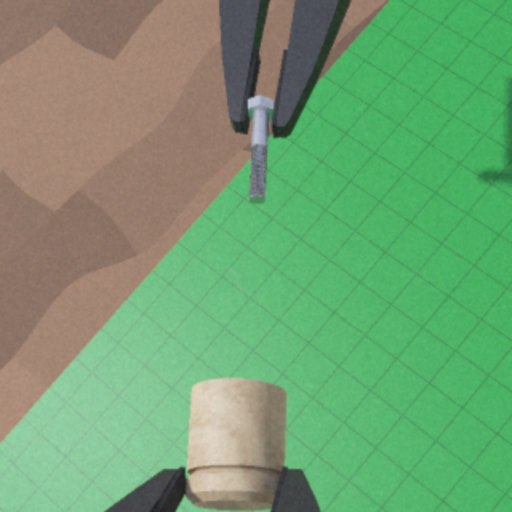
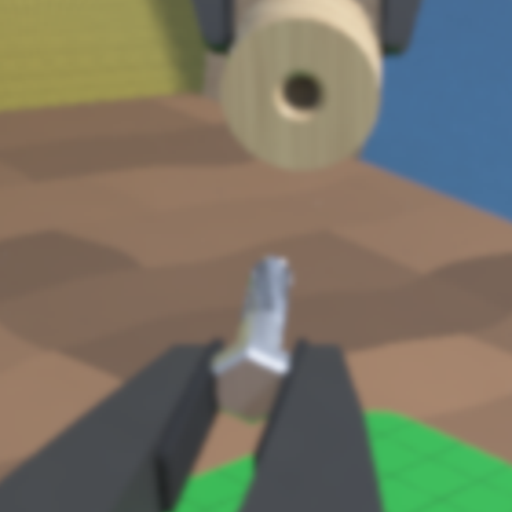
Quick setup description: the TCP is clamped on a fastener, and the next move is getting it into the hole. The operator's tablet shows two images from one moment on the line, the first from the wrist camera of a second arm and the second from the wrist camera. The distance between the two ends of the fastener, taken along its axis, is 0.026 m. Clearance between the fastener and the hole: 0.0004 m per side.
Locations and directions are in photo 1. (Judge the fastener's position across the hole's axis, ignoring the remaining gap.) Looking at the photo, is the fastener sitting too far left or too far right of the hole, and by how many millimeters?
Too far right, 2 mm

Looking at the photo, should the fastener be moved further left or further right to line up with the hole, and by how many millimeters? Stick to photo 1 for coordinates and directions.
Further left, 2 mm

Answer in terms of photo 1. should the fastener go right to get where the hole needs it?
no

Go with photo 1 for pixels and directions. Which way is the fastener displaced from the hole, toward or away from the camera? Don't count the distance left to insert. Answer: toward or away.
away

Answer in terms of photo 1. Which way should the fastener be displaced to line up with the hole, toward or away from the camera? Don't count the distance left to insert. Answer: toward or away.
toward
